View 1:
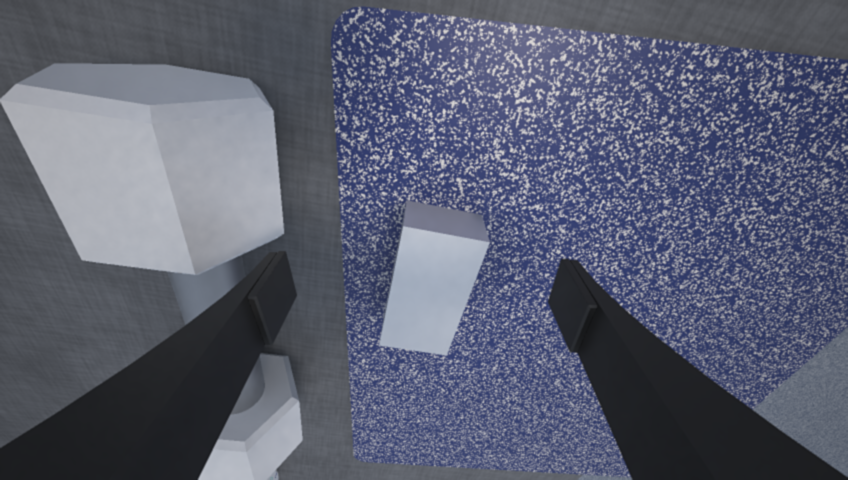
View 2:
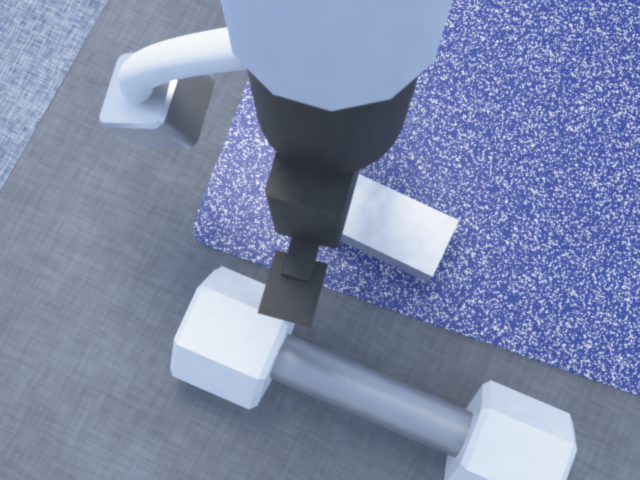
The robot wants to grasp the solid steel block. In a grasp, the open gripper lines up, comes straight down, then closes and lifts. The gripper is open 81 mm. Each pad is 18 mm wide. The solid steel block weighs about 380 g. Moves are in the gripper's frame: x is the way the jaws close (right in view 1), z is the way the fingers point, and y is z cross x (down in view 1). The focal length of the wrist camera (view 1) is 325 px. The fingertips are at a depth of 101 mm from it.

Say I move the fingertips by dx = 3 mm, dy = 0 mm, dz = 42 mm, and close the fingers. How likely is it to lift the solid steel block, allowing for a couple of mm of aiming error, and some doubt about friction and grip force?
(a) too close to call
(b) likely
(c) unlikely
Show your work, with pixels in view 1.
Open fingertips: (335, 211) and (528, 216)
Their height above the table: 4 mm
Way in: clear.
The fingers overlap it by 18 mm from their tips.
Width at the pads: 33 mm
Once gripped, the pads press on it head-on.
Weight: about 380 g
Center of mass: (428, 283), 31 mm horizontally from the middle of where it's gripped
The pads can hold that.
Answer: b

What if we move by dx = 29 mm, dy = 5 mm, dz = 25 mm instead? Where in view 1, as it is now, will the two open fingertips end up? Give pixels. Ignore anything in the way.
(394, 244) and (605, 250)

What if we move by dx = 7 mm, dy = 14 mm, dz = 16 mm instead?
(332, 277) and (548, 283)
